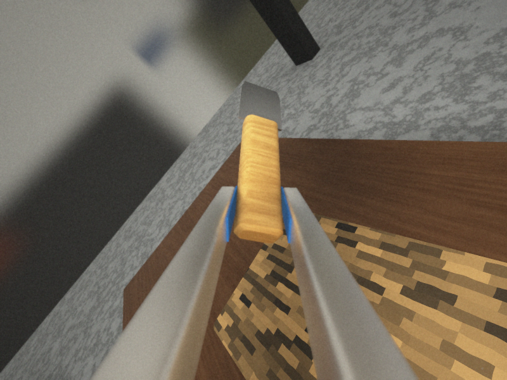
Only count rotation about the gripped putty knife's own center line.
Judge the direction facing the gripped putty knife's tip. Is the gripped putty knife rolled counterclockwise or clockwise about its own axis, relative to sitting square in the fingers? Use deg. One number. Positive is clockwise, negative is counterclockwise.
-20
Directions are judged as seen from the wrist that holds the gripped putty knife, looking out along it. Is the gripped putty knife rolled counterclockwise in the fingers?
no
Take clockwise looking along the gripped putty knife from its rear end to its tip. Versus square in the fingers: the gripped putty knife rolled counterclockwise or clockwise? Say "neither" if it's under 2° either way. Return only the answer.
clockwise
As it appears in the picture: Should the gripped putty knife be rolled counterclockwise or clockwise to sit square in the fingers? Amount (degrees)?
counterclockwise, 20°
